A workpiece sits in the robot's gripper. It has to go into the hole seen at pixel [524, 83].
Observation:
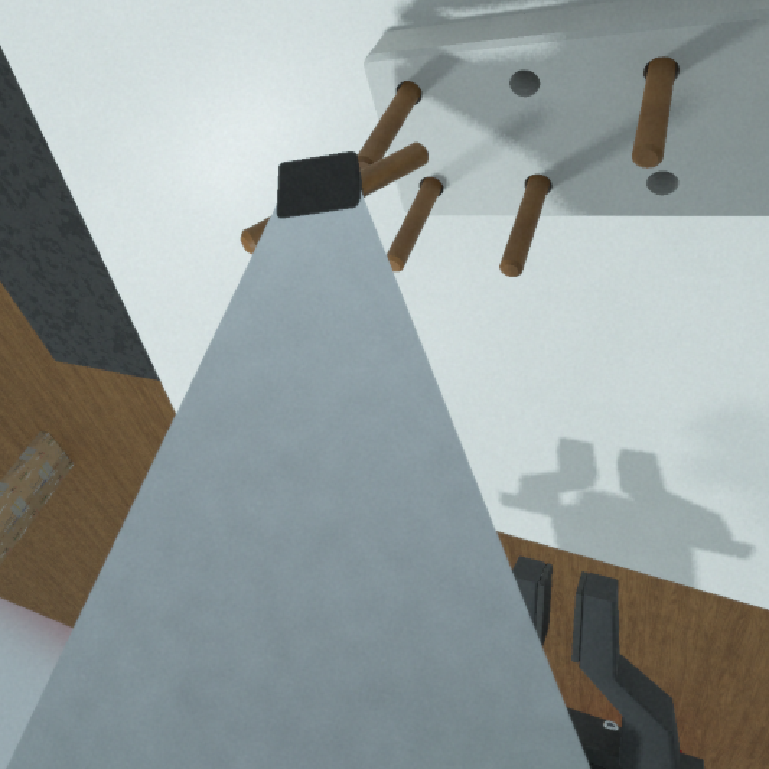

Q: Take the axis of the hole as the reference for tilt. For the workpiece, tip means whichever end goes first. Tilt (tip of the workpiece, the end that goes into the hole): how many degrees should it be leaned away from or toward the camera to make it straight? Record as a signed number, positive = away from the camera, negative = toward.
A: 9.7°

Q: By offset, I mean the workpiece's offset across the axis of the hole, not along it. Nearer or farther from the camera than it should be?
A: farther

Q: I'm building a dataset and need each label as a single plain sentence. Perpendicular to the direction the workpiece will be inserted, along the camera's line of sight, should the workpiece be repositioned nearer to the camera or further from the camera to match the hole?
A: It should be repositioned nearer to the camera.

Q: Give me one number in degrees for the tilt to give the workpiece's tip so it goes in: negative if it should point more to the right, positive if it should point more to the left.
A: +28.8°

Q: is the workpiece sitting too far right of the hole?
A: no
